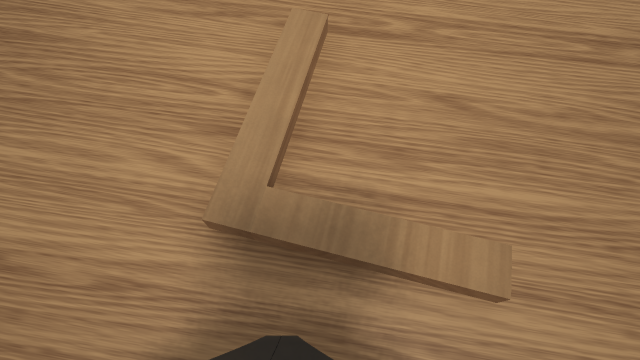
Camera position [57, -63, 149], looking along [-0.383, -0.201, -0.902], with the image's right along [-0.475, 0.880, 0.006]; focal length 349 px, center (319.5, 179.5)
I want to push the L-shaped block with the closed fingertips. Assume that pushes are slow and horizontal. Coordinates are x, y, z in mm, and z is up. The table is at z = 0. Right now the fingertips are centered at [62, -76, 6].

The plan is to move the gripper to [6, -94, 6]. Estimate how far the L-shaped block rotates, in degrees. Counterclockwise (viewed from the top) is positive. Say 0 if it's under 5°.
0
